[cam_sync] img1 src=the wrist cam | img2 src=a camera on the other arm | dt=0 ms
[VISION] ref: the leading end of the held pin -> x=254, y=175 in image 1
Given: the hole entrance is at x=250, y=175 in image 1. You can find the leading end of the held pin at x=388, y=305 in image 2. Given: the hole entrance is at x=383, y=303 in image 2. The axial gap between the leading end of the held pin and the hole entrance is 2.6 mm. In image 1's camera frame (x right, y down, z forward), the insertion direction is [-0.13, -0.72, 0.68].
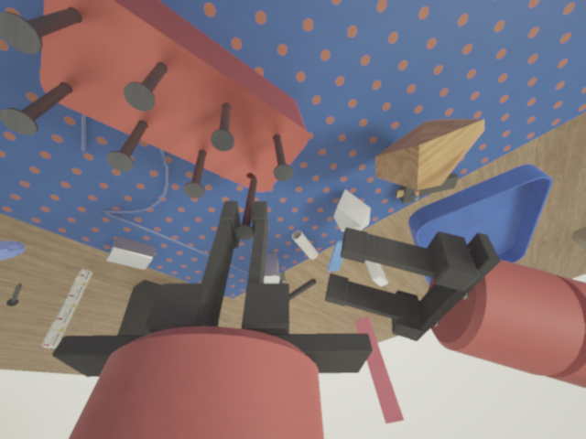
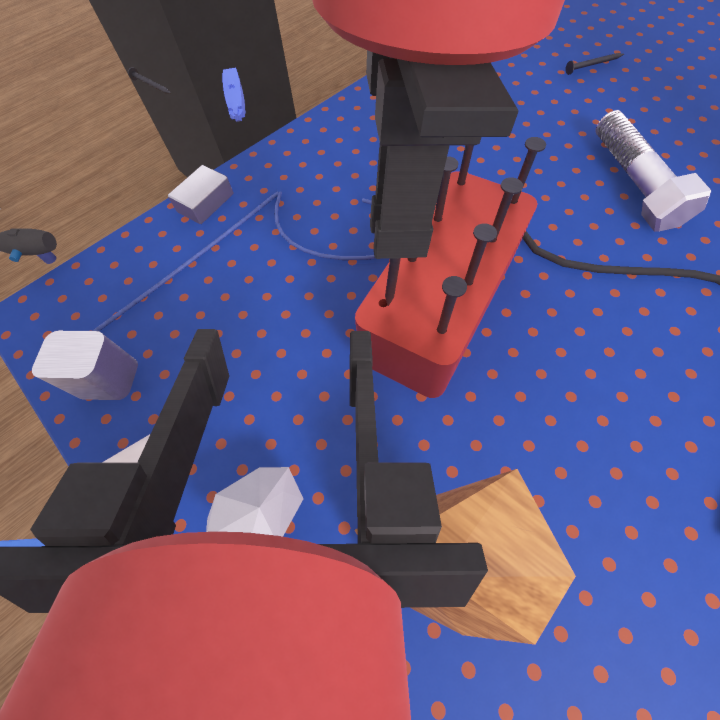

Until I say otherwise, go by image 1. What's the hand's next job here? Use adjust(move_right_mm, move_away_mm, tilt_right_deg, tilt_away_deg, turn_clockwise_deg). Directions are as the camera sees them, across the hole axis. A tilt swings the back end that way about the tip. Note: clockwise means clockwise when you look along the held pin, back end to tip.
adjust(-3.3, 2.2, 7, 5, 0)
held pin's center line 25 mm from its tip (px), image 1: x=251, y=197
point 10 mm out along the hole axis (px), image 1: x=250, y=184
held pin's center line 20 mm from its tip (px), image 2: x=392, y=277
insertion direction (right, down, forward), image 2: [0.04, 0.43, 0.90]
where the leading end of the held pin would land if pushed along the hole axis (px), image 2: x=388, y=308
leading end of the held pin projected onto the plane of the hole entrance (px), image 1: x=254, y=172
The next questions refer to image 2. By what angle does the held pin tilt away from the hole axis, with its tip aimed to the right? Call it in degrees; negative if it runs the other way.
-4
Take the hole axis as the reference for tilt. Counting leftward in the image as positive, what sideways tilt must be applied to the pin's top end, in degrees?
4°
